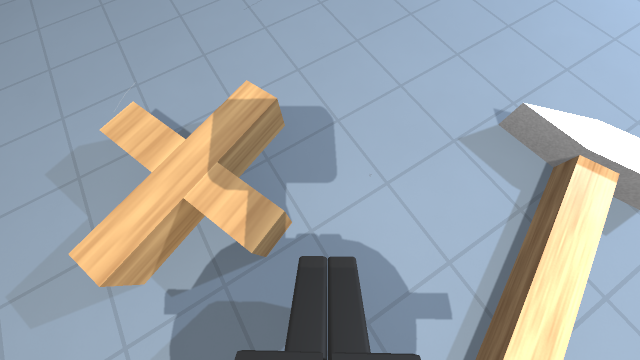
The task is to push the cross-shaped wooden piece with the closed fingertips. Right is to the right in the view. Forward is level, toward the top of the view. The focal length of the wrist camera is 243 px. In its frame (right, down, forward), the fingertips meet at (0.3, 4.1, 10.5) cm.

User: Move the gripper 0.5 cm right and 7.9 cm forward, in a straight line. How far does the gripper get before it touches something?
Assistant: All the way

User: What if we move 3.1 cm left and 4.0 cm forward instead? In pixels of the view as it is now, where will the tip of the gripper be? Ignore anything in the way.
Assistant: (262, 188)

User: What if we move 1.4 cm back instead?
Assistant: (327, 311)

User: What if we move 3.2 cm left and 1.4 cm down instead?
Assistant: (262, 275)
